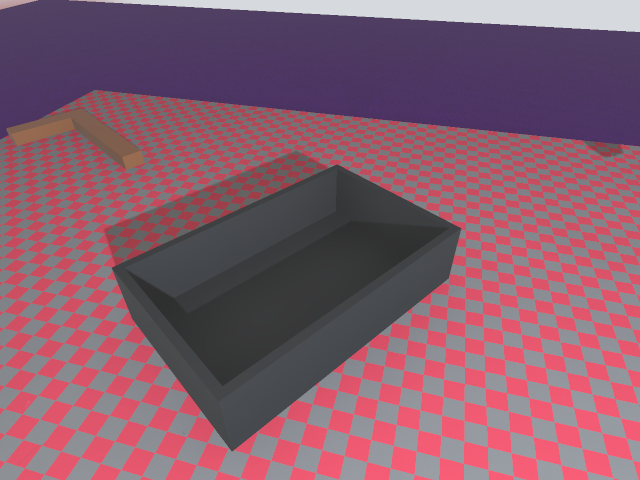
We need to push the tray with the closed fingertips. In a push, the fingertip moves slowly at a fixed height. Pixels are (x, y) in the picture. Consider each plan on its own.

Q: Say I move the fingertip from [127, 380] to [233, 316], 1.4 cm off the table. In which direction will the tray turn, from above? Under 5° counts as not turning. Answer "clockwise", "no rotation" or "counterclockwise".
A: no rotation

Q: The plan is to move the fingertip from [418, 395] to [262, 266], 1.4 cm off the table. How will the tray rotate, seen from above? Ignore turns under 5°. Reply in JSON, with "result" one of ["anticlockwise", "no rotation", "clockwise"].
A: {"result": "clockwise"}

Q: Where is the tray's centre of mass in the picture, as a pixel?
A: [297, 281]

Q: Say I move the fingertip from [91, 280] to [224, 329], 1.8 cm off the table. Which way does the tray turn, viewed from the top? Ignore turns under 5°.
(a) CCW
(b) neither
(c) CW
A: a

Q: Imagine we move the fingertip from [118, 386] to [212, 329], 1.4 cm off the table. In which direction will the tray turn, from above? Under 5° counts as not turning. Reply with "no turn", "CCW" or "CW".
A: no turn

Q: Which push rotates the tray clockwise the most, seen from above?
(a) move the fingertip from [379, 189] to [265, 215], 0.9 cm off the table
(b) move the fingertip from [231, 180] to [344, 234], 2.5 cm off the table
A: (b)
